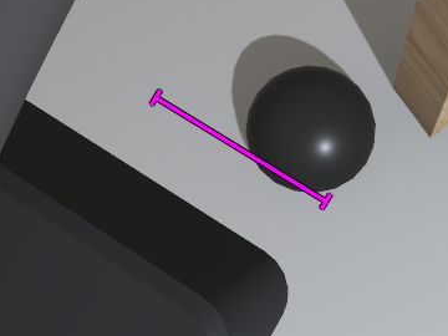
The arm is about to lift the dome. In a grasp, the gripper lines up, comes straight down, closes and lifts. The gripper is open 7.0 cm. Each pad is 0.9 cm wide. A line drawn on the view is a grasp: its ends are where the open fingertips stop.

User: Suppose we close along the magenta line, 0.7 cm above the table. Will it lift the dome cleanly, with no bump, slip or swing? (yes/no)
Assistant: no
